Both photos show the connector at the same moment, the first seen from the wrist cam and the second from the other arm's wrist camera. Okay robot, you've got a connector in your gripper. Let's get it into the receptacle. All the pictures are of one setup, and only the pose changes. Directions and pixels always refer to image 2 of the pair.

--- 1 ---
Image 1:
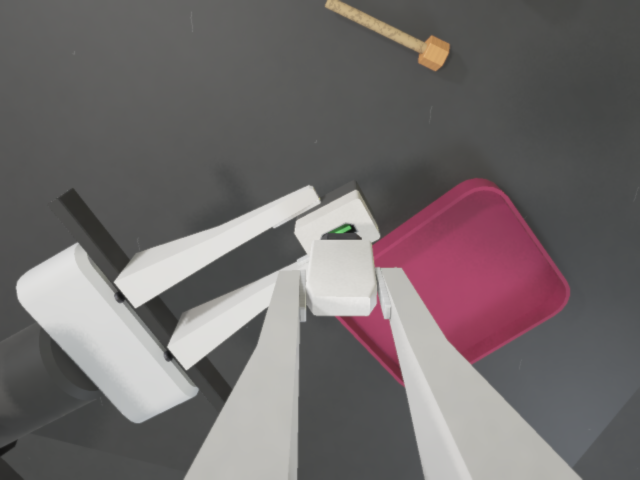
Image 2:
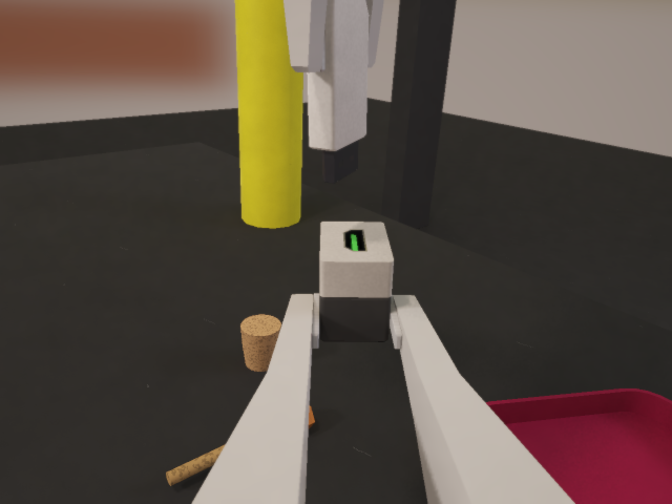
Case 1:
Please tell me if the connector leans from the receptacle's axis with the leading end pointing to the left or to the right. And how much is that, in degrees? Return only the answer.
right, 1°
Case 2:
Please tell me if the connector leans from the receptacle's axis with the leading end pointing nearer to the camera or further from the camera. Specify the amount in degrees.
further, 2°
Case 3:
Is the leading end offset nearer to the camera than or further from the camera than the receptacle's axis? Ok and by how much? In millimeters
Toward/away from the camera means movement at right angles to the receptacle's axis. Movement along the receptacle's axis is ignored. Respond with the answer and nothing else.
further, 4 mm
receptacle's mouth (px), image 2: (354, 239)

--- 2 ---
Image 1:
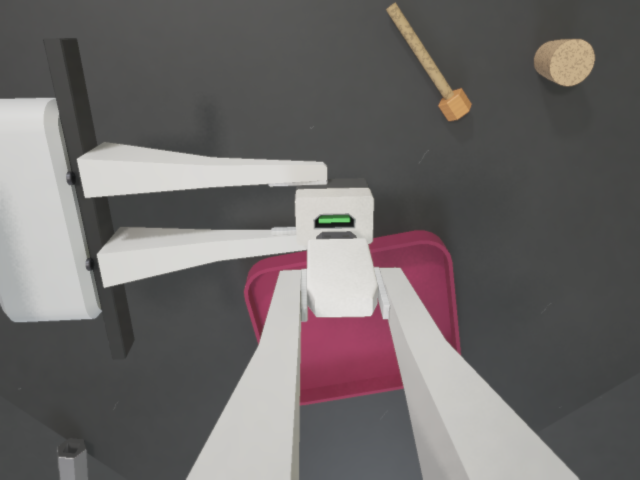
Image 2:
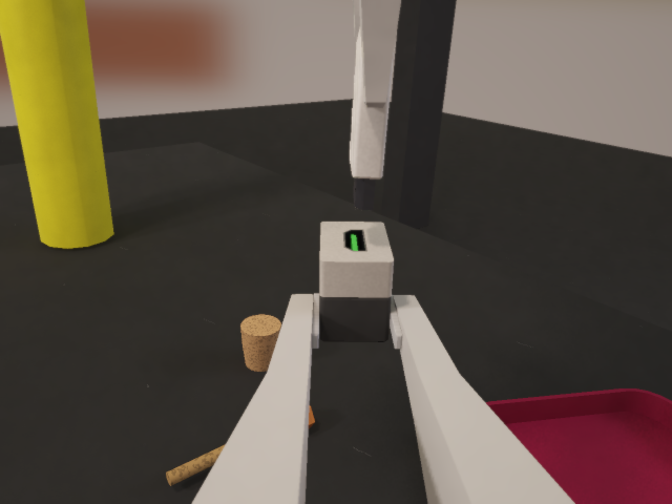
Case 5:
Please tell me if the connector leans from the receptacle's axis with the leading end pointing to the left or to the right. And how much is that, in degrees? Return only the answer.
left, 2°
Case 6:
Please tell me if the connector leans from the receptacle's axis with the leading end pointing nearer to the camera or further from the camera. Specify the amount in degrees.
0°
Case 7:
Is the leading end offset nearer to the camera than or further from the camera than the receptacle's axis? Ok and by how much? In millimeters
0 mm
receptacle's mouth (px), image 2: (354, 239)

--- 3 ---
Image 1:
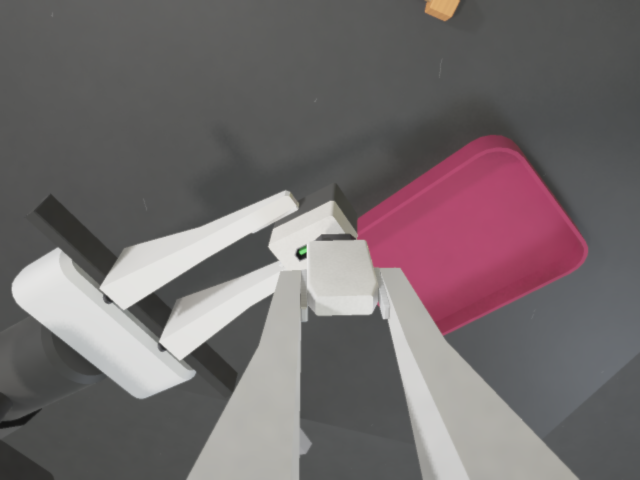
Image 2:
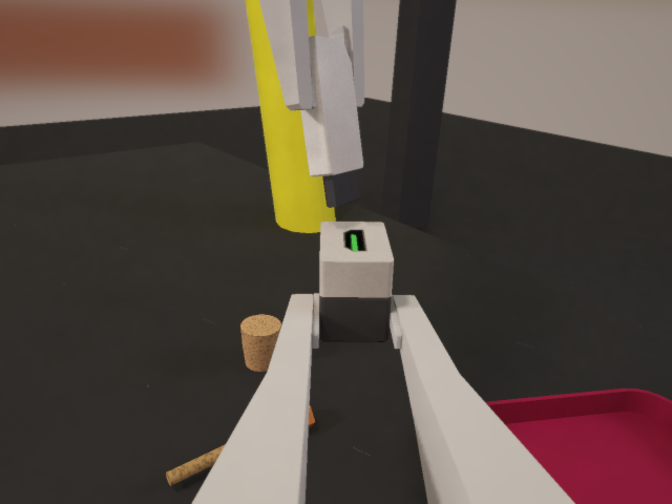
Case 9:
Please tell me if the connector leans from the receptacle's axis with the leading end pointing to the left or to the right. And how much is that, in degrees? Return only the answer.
right, 9°
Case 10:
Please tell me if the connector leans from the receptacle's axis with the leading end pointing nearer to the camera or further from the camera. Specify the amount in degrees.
nearer, 12°
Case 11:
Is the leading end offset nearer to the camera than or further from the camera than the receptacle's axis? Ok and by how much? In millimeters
further, 12 mm
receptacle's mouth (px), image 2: (354, 239)

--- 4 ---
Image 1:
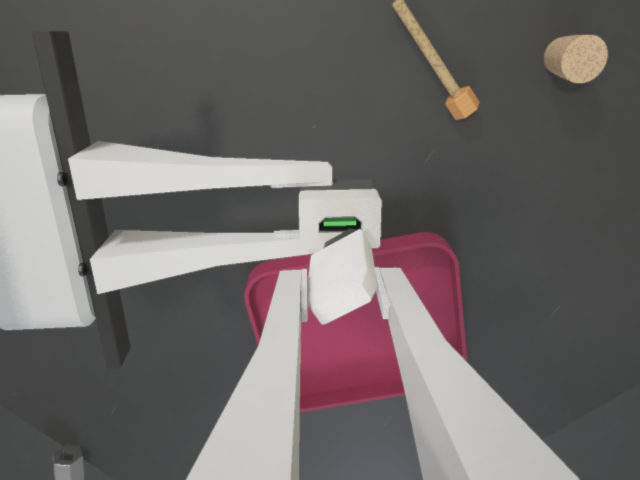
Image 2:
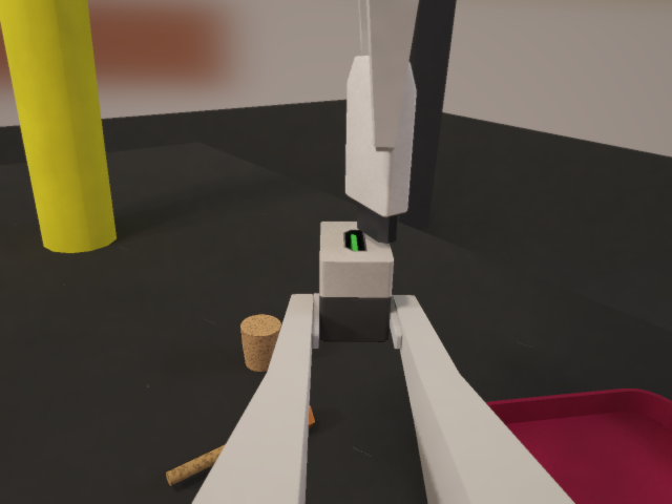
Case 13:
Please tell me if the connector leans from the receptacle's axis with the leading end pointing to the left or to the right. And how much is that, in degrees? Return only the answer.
0°
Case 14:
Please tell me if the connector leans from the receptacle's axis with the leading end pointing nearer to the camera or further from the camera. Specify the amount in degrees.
further, 3°
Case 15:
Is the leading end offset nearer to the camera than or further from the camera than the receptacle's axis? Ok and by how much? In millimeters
further, 1 mm
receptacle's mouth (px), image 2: (354, 239)

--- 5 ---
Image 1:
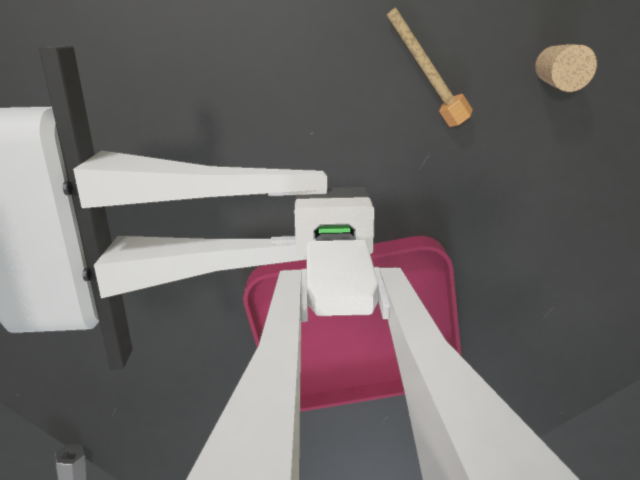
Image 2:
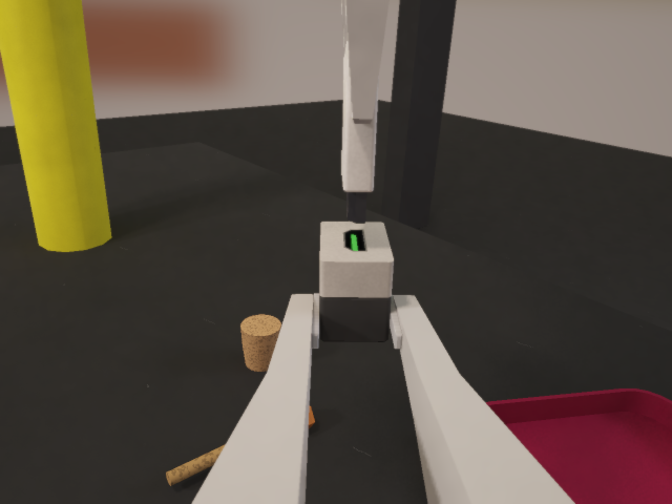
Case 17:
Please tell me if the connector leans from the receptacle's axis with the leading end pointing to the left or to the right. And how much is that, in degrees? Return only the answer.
0°
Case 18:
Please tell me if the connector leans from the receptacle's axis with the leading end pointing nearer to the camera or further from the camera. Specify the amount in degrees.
0°
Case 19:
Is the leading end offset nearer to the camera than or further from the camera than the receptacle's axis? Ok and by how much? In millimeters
0 mm
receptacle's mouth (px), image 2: (354, 239)
